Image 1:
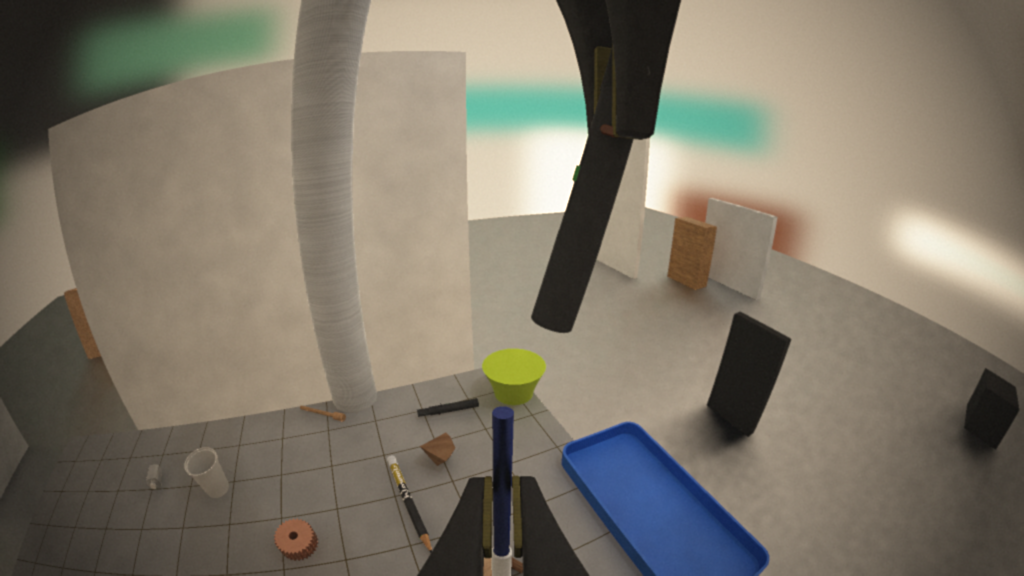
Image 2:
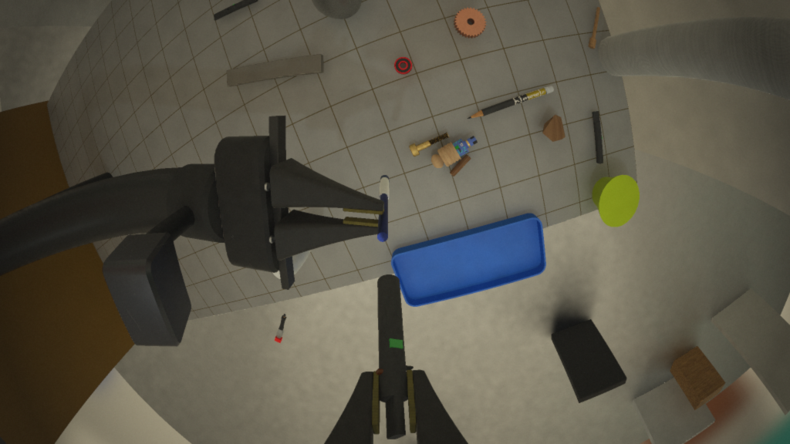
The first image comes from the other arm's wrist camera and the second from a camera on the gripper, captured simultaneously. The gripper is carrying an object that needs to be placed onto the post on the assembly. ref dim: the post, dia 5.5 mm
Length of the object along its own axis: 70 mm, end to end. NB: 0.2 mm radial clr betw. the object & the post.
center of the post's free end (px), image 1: x=503, y=412
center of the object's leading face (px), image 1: x=551, y=324
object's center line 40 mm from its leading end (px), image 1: x=604, y=159
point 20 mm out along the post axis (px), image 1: x=504, y=341
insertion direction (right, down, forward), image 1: [-0.02, 0.95, 0.31]
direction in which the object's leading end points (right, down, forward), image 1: [-0.28, 0.93, 0.25]
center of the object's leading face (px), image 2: x=388, y=281
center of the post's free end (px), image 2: x=382, y=237
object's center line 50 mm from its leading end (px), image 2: x=393, y=384
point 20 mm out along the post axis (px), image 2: x=381, y=256
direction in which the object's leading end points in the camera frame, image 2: [-0.05, -0.63, 0.77]
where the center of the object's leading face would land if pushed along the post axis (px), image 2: x=388, y=256
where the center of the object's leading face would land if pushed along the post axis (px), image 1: x=545, y=404

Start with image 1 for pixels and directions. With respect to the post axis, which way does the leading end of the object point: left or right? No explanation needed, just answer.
left

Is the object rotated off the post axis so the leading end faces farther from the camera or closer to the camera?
closer

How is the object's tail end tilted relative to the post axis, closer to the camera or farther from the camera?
farther

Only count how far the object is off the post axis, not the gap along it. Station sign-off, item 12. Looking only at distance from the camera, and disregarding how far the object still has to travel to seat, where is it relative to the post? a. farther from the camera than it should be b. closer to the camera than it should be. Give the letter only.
a

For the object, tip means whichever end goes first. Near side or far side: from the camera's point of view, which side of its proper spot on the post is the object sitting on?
Far side

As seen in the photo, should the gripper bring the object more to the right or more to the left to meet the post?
It should bring it more to the left.

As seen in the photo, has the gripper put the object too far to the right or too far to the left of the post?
It has put it too far to the right.

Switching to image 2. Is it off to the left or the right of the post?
right

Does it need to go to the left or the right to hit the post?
left

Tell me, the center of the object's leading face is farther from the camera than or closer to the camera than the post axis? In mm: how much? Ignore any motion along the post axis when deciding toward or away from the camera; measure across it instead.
farther, 11 mm

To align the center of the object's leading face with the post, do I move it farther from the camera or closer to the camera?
closer

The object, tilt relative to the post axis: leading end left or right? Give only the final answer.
left

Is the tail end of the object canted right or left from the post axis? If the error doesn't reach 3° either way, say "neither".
neither
